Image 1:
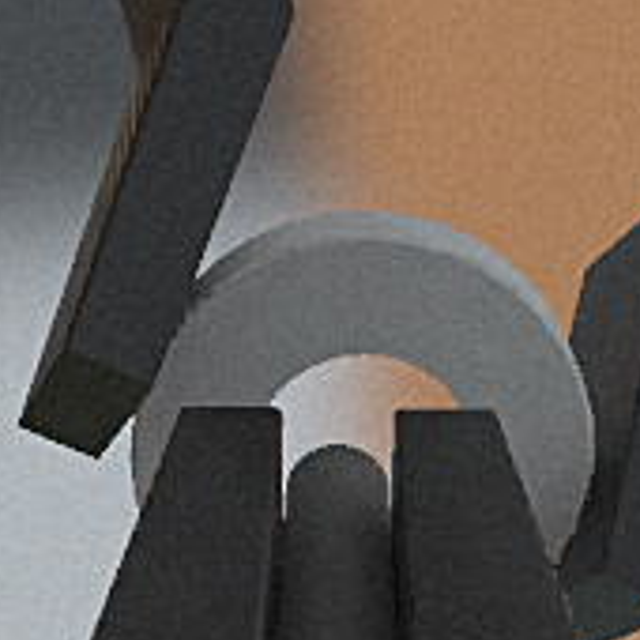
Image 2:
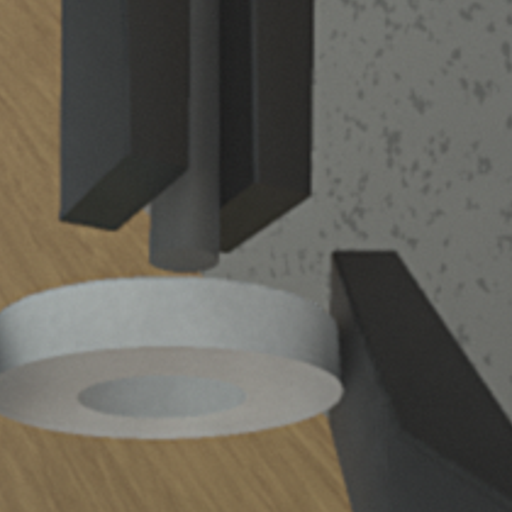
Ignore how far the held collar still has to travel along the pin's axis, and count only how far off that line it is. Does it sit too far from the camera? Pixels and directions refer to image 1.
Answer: Yes.

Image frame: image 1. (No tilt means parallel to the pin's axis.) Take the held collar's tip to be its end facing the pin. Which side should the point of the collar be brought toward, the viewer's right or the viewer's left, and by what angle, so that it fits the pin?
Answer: The viewer's left, 2°

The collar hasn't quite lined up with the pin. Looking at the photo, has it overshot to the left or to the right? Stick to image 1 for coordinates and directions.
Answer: It has overshot to the right.
